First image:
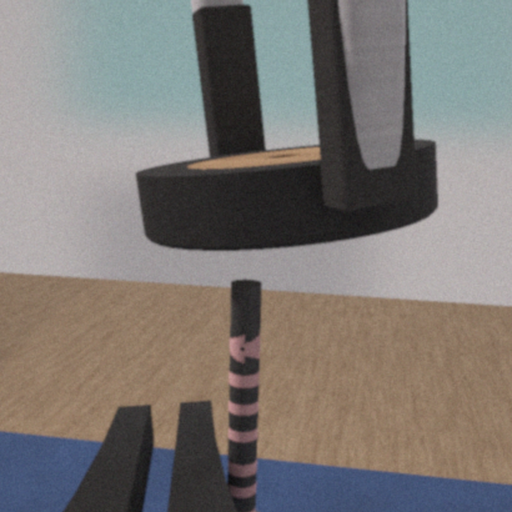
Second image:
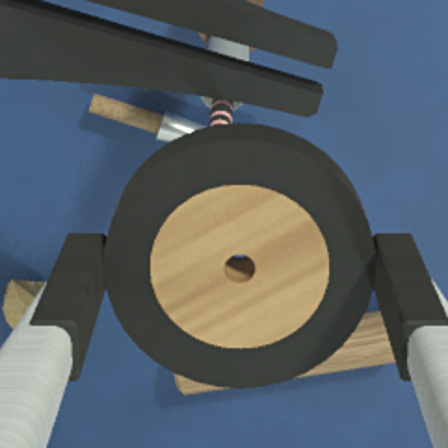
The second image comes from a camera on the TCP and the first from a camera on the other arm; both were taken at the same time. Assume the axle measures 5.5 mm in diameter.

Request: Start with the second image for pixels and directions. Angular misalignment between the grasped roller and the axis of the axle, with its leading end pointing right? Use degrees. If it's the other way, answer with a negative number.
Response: -1
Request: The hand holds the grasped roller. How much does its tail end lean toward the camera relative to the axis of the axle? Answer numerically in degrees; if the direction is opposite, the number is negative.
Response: 8
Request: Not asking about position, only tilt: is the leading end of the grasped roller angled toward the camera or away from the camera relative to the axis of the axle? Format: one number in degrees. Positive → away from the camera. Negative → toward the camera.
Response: 8
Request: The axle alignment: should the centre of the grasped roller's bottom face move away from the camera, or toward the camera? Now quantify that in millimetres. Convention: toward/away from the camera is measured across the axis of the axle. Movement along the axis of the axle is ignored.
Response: 9.6 mm toward
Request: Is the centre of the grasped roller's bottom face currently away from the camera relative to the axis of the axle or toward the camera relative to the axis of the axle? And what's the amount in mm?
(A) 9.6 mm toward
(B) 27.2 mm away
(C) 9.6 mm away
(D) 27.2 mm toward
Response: C
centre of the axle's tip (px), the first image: [246, 282]
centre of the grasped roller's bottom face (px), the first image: [290, 219]
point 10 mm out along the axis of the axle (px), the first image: [247, 226]
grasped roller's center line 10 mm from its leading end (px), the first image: [284, 165]
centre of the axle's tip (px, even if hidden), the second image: [215, 177]
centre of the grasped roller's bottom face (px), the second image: [239, 243]
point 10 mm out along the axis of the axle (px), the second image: [212, 200]
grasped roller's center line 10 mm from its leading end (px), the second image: [239, 265]
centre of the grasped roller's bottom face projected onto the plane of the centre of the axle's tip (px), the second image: [240, 218]
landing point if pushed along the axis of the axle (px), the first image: [288, 273]
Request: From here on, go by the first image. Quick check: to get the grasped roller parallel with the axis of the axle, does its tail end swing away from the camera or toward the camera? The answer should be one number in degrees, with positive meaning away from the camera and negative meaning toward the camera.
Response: 1
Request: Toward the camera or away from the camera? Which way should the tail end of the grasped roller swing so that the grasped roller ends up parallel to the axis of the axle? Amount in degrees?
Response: 1 degree away
